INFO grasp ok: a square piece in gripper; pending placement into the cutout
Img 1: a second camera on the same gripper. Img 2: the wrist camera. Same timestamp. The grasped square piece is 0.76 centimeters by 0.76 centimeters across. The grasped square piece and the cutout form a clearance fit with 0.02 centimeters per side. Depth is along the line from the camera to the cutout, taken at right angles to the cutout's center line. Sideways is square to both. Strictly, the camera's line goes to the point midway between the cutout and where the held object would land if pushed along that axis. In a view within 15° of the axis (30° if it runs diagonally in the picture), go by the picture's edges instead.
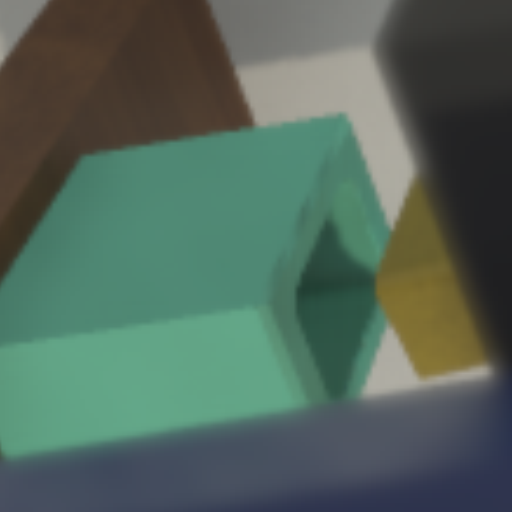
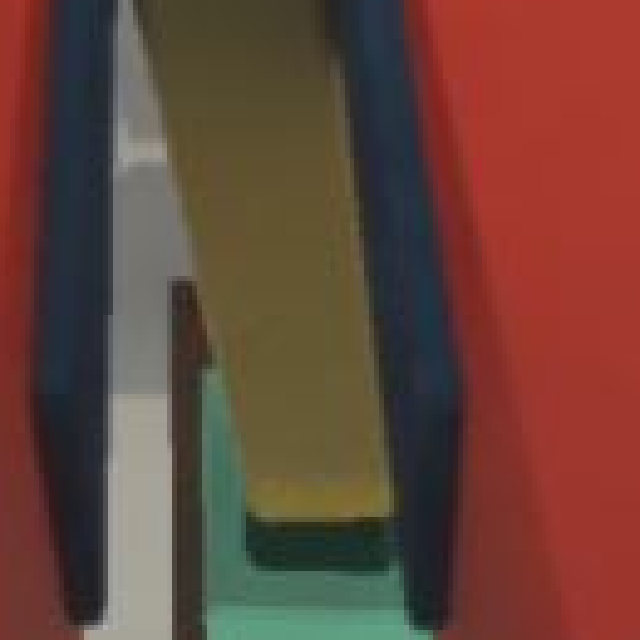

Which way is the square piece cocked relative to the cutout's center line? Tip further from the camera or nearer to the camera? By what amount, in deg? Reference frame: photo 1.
4° further

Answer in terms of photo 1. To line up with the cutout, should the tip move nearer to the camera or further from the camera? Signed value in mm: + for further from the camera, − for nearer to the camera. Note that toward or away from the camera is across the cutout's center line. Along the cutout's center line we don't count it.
-0.1
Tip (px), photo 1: (421, 272)
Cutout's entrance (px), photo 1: (343, 287)
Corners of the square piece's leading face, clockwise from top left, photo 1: (418, 162), (466, 260), (423, 390), (371, 285)
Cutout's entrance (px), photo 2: (317, 485)
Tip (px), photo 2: (316, 437)
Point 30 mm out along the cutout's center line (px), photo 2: (315, 141)
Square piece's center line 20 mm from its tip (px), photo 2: (276, 213)
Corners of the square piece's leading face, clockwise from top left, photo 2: (238, 364), (381, 358), (400, 516), (246, 521)
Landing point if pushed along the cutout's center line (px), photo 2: (316, 481)
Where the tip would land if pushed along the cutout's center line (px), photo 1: (343, 284)
